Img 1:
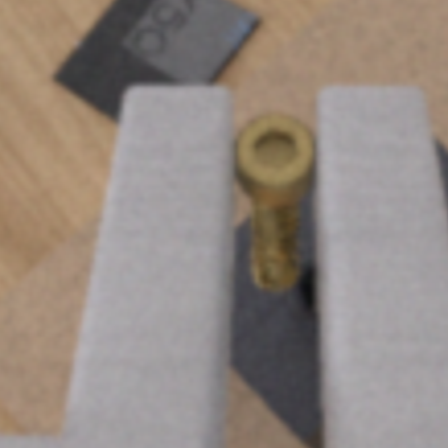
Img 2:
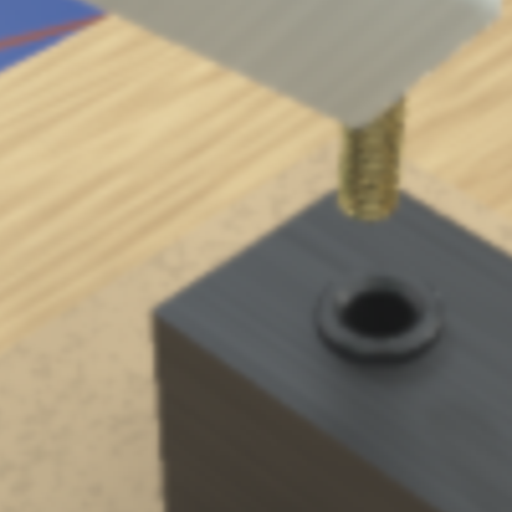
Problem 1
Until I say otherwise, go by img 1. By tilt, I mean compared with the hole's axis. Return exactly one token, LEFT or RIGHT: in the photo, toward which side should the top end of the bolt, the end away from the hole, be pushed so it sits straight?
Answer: LEFT
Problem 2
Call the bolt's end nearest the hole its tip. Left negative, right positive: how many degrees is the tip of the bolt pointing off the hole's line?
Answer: -13°
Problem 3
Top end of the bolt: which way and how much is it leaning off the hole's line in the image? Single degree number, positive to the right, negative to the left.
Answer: 13°
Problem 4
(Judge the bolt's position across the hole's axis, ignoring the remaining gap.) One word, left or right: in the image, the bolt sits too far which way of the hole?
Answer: left
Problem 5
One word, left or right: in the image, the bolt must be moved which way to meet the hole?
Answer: right
